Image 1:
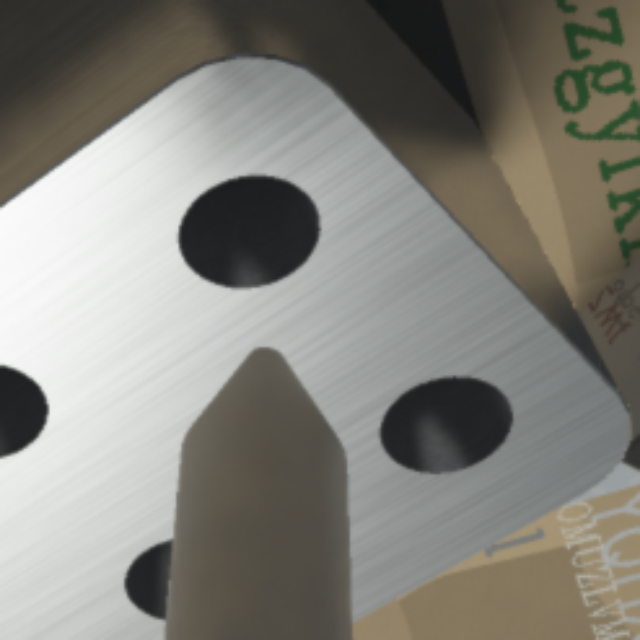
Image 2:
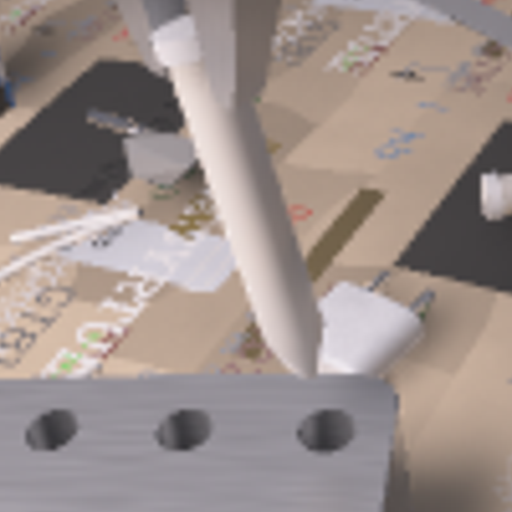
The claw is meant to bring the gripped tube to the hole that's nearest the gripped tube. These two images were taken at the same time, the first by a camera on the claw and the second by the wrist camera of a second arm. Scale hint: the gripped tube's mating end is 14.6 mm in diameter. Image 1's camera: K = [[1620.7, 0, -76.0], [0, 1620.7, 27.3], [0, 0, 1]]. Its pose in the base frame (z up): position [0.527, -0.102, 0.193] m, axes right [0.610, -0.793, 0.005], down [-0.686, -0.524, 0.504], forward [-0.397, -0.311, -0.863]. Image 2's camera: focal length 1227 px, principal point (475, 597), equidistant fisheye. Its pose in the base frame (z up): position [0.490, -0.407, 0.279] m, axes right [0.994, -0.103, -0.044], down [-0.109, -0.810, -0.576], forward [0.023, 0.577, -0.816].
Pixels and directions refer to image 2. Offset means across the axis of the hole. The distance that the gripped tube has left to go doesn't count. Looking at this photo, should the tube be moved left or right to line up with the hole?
It should be moved right.
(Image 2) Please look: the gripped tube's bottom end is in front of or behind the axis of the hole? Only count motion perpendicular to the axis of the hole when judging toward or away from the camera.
Behind
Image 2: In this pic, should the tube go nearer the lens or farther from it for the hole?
Nearer
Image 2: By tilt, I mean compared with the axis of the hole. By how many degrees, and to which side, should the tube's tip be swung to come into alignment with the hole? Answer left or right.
6 degrees, left
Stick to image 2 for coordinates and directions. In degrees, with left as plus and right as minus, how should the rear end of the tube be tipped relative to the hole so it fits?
-6°
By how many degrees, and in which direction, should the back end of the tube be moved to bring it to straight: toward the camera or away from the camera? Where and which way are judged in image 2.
10°, toward the camera
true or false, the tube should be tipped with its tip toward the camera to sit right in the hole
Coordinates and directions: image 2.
false
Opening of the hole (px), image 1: (249, 233)
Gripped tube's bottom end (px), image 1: (265, 361)
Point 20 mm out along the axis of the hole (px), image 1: (286, 362)
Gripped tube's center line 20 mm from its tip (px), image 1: (261, 519)
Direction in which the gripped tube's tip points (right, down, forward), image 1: [0.20, -0.50, 0.84]
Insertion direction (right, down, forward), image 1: [-0.01, -0.50, 0.86]
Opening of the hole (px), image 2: (327, 430)
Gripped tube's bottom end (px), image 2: (309, 375)
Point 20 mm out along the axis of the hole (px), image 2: (315, 373)
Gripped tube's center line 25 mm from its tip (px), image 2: (280, 289)
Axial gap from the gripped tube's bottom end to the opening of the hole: 19.0 mm
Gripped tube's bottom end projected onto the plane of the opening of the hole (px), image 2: (320, 428)
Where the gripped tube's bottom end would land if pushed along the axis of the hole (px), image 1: (232, 239)
